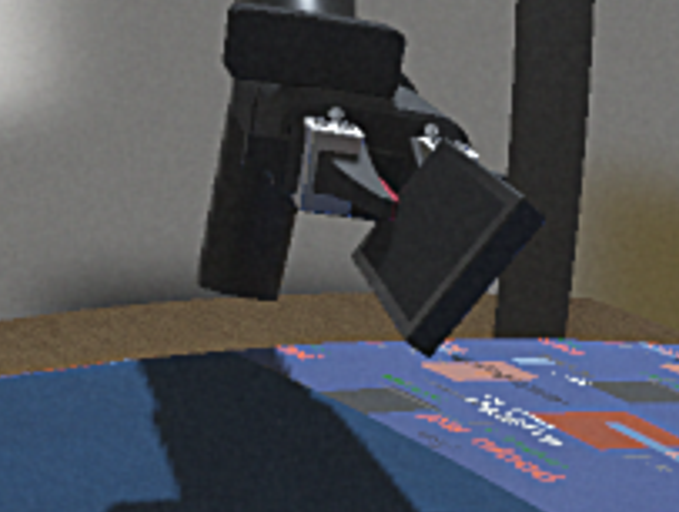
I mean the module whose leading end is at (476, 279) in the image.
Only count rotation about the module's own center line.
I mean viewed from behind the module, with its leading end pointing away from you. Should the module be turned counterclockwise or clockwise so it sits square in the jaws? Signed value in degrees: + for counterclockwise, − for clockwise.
-25.8

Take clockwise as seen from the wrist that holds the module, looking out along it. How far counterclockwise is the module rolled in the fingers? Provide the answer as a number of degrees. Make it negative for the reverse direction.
25.8

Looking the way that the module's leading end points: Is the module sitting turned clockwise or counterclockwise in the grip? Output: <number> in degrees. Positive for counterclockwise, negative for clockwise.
25.8

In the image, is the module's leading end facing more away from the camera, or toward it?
toward
